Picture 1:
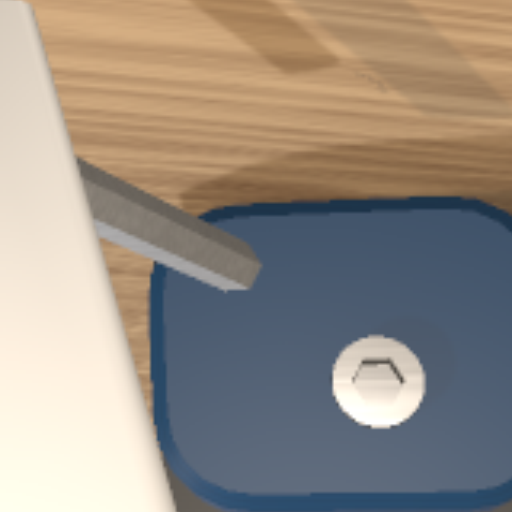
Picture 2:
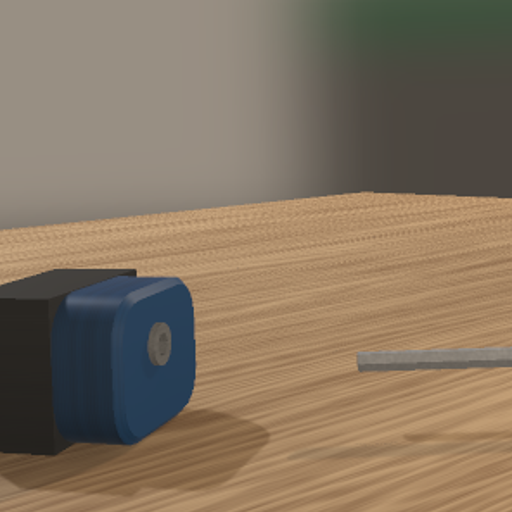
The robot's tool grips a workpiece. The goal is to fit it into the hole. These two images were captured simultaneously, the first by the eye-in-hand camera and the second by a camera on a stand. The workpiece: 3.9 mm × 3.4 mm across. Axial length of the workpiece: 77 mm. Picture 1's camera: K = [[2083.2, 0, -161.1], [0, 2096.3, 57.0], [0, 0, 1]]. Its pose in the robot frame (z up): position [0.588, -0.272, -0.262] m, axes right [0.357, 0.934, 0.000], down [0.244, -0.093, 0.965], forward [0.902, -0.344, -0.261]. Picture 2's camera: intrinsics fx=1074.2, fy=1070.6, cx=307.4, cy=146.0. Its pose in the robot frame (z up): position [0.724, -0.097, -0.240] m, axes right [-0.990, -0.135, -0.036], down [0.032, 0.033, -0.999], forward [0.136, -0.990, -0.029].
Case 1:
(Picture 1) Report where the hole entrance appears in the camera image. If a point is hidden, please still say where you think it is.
(378, 381)

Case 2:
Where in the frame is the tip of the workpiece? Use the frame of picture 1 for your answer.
(237, 267)

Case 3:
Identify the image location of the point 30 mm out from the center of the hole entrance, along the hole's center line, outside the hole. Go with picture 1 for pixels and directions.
(388, 338)

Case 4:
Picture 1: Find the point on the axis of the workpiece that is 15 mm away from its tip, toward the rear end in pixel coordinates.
(169, 235)

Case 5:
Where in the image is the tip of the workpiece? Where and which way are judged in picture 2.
(357, 361)

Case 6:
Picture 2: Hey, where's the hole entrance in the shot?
(163, 344)

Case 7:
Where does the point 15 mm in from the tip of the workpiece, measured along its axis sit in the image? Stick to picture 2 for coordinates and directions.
(436, 359)

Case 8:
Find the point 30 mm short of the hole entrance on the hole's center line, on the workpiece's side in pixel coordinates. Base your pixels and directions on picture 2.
(315, 348)

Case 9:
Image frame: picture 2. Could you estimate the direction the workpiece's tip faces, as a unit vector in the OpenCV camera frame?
[-1.00, 0.03, 0.00]

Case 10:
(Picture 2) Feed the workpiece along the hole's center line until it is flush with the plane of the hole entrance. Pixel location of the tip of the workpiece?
(186, 356)

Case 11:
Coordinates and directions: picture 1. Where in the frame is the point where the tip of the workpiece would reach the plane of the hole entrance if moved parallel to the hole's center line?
(251, 329)

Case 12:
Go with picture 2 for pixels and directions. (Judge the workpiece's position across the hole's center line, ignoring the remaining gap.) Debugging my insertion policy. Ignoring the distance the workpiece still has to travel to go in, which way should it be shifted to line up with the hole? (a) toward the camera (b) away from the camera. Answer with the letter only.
a

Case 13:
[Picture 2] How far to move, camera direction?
11.7 mm toward the camera.

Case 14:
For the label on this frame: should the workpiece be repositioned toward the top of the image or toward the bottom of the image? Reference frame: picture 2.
Top

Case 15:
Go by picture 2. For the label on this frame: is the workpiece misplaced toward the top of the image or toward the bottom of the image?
Bottom

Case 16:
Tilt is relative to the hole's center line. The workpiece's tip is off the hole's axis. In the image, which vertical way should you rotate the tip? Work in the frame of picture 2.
Up

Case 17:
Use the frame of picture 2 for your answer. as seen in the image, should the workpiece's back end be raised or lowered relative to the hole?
it should be lowered.

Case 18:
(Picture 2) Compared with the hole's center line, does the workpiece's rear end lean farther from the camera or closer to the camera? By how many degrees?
16° farther

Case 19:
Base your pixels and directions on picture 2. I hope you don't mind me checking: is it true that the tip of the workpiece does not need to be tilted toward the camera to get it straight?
Yes
